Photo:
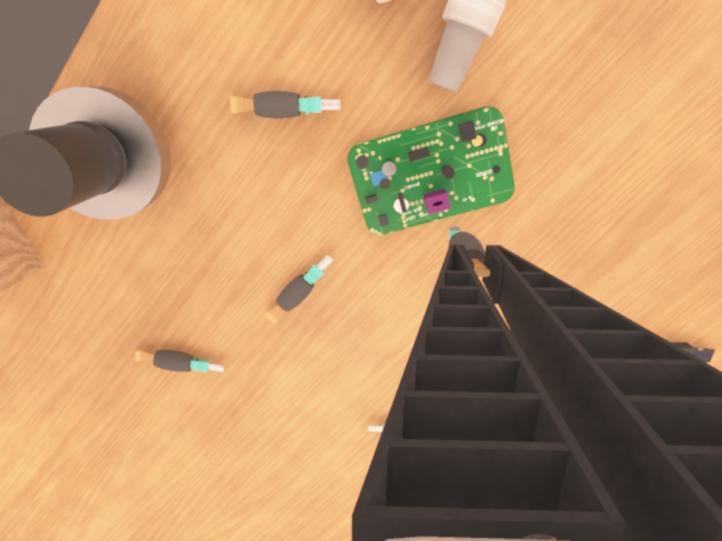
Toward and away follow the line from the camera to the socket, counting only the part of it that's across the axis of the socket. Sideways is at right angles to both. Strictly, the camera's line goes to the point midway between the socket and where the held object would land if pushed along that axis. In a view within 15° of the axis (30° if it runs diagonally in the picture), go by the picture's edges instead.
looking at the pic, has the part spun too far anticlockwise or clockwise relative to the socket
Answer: clockwise
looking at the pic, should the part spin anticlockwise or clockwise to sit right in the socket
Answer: anticlockwise
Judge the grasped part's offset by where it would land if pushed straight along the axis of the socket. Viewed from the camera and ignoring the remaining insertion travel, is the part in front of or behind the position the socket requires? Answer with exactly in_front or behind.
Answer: behind
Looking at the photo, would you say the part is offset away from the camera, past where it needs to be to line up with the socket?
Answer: Yes
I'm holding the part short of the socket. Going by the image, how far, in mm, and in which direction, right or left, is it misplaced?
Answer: 1.6 mm, right
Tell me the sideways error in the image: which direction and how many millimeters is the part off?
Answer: Right, 1.6 mm
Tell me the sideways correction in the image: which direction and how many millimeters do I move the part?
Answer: Left, 1.6 mm
